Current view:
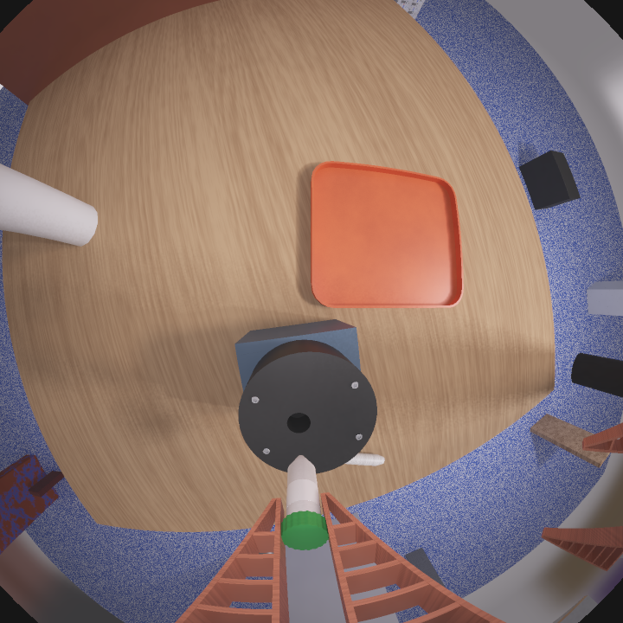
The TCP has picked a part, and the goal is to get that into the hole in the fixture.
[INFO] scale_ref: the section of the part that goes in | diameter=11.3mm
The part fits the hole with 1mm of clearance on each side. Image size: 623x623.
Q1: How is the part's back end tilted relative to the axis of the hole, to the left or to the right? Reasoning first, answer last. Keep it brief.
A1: Tip at [300, 457]
30 mm back along its center line: [303, 502]
If it were straight, that would be at [306, 503]
The difference has a component of 2.9 px to the left
At about 2.93 px/mm, that's 2.9 / 2.93 = 1.0 mm
Its back end leans asin(1.0 / 30) = 2° that way, so its tip points to the right
Final answer: left
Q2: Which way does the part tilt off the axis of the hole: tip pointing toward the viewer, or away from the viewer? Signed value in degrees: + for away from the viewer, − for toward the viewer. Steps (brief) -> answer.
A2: If it were straight, the part would be seen about 35° from end-on
It's seen about 34° from end-on
Its back end leans 35 - 34 = 1° toward the viewer, so its tip points away from the viewer
Final answer: 1
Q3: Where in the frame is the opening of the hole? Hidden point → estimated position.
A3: [298, 423]
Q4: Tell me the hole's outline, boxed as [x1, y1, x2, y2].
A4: [287, 412, 310, 433]
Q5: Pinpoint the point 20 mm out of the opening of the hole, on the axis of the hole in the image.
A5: [300, 441]
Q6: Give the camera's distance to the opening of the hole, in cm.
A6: 14.9 cm
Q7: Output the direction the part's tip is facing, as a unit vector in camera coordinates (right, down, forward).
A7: [-0.05, -0.02, 1.00]
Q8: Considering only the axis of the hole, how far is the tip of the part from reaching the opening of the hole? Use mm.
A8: 34.4 mm
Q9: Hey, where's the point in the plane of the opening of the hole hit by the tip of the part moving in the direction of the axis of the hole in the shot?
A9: [297, 423]
